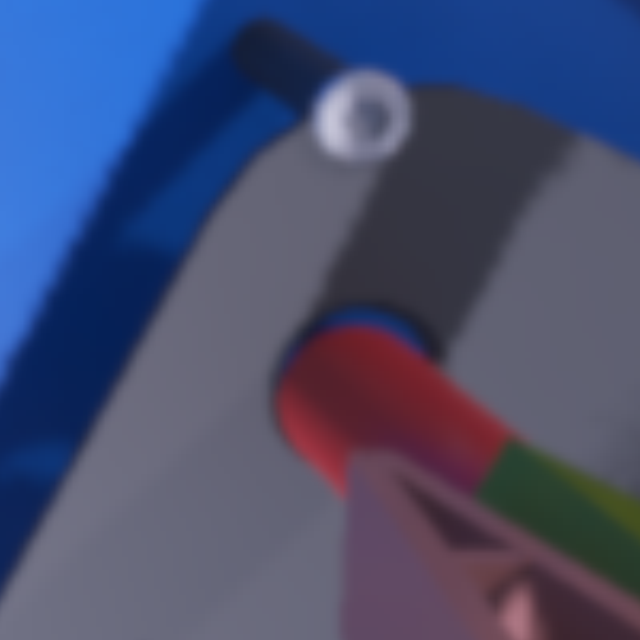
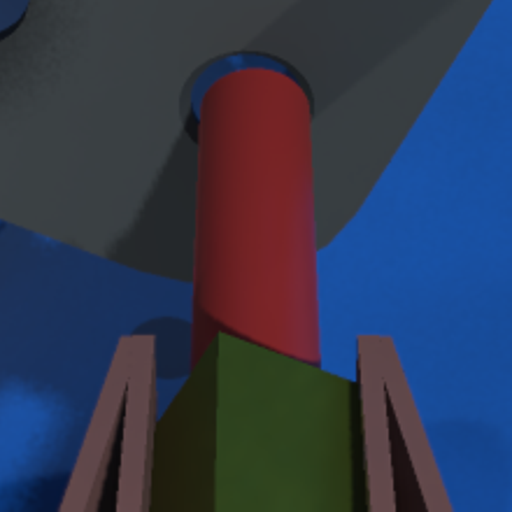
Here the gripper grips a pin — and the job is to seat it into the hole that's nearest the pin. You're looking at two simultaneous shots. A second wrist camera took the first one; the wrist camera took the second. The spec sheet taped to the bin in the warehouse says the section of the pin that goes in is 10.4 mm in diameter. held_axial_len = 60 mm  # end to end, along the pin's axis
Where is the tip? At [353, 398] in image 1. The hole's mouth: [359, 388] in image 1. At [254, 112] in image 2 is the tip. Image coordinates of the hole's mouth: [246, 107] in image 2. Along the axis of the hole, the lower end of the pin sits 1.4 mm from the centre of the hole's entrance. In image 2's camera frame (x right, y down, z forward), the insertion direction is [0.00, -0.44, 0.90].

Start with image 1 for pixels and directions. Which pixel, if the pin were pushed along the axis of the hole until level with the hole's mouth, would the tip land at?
[348, 392]

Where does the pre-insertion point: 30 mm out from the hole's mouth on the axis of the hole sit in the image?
[513, 548]

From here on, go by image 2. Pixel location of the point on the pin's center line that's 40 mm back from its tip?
[255, 446]

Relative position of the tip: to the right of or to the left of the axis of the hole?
right

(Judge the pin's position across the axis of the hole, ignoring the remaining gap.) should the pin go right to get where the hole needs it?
no

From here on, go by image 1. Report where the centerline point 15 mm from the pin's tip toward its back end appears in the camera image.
[423, 463]

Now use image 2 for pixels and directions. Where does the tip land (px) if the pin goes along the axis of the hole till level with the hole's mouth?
[254, 104]

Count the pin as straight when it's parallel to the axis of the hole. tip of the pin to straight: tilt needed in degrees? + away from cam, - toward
+3°

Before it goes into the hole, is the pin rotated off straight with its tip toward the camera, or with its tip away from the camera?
It's rotated with its tip toward the camera.

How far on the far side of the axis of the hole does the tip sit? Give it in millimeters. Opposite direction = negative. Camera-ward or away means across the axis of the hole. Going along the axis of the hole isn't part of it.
-0.3

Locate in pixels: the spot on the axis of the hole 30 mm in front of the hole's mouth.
[244, 326]

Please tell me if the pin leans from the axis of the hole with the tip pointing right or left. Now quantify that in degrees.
0°

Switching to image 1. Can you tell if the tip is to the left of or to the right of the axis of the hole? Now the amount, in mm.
left, 0.8 mm

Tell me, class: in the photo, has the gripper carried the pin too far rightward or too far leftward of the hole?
It has carried it too far leftward.
